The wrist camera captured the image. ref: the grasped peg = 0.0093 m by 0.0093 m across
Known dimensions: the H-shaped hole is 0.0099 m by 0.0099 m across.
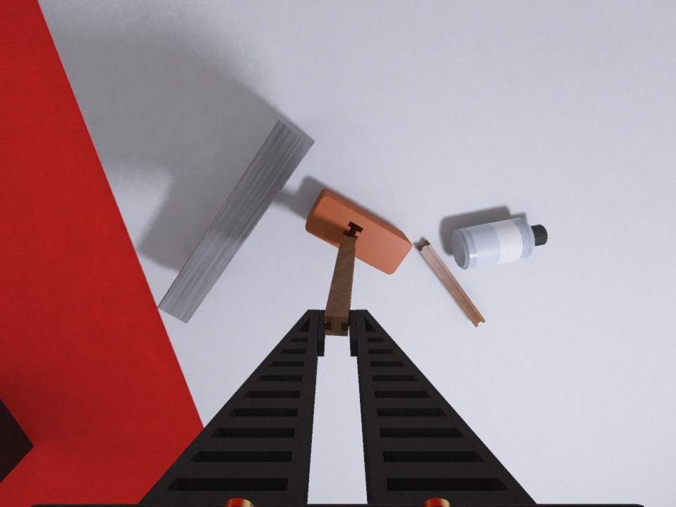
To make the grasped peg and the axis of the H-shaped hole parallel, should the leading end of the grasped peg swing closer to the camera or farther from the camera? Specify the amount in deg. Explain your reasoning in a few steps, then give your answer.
Leading end at [348, 243]
50 mm back along its center line: [342, 281]
If it were straight, that would be at [355, 278]
The difference has a component of 1.0 px farther from the camera
At about 1.82 px/mm, that's 1.0 / 1.82 = 0.5 mm
Its back end leans asin(0.5 / 50) = 1° that way, so its leading end points closer to the camera
Answer: farther, 1°
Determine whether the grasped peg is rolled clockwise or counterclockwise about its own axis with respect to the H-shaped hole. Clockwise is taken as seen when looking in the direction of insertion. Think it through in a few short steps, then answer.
Across its leading end, its midline runs from [341, 243] to [355, 244]
Matched to the H-shaped hole, that would run from [342, 240] to [354, 247]
So it's rolled about 30° counterclockwise
Answer: counterclockwise
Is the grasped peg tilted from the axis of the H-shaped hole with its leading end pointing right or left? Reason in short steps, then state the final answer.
Leading end at [348, 243]
50 mm back along its center line: [342, 281]
If it were straight, that would be at [355, 278]
The difference has a component of 13.4 px left
At about 2.03 px/mm, that's 13.4 / 2.03 = 6.6 mm
Its back end leans asin(6.6 / 50) = 8° that way, so its leading end points right
Answer: right
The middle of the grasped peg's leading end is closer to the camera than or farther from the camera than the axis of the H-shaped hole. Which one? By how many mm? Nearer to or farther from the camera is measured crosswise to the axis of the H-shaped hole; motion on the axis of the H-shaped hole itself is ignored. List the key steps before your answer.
Leading end at [348, 243], H-shaped hole at [352, 231]
Gap along the axis ≈ 7.4 mm
Pushed straight in, it lands at [347, 239]
Its miss has a component of 7.1 px farther from the camera
Scale that way ≈ 1.44 px/mm
Offset = 7.1 / 1.44 = 4.9 mm
Answer: farther, 4.9 mm
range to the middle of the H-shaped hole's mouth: 20.6 cm
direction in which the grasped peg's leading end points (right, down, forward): [0.09, -0.42, 0.90]
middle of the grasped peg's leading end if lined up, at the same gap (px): [353, 234]
